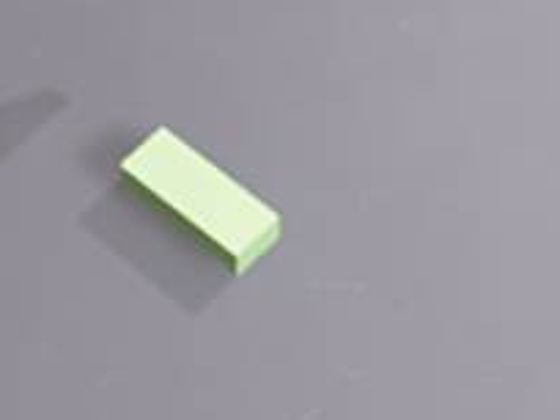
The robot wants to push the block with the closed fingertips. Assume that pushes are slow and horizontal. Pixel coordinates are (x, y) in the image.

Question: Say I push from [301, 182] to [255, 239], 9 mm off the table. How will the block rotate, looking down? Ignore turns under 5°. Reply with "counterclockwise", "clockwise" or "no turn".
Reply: clockwise
